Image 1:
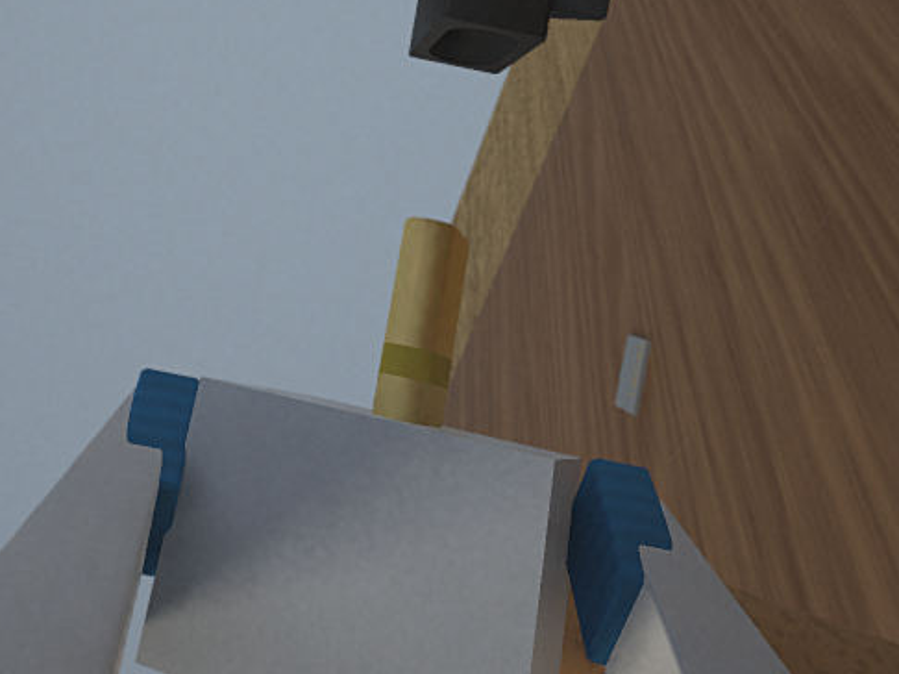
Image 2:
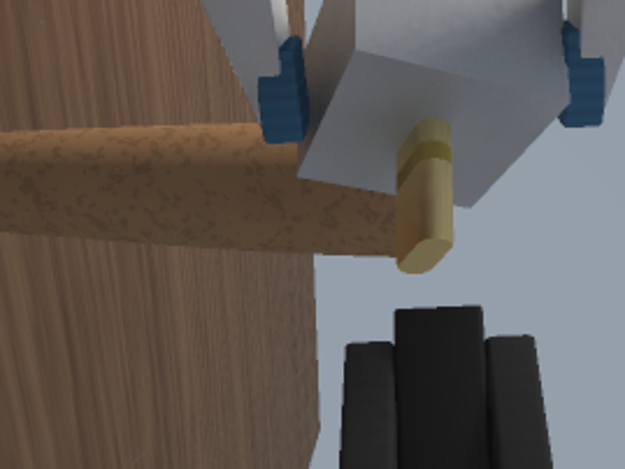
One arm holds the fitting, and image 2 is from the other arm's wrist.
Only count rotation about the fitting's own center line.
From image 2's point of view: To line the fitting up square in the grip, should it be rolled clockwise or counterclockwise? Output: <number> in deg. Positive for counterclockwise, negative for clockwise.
24
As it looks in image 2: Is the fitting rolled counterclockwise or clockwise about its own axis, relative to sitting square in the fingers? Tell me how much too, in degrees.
24° clockwise
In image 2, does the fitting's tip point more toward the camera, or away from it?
toward
